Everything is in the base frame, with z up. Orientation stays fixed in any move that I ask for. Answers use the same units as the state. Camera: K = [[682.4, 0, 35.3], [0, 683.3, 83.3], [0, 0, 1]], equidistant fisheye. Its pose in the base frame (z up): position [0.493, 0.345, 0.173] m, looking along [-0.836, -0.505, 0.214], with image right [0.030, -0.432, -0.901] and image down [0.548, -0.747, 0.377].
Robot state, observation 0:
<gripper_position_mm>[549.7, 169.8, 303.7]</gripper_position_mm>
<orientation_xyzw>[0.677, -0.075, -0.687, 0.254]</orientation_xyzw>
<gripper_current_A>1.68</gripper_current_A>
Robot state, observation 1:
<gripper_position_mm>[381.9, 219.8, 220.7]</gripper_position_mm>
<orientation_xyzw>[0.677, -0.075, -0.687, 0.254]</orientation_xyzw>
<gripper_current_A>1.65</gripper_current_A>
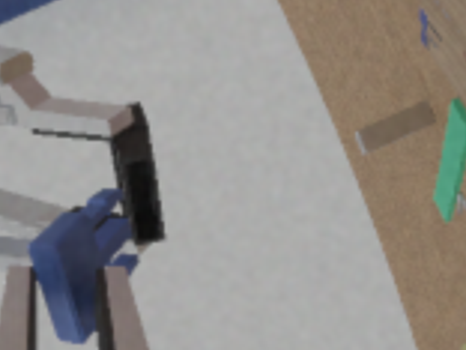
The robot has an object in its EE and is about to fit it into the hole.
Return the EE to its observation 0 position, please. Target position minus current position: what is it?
[167.8, -50.0, 83.0]

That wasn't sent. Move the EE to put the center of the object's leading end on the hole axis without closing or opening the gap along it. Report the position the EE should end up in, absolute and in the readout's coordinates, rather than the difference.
[382.4, 215.4, 213.4]
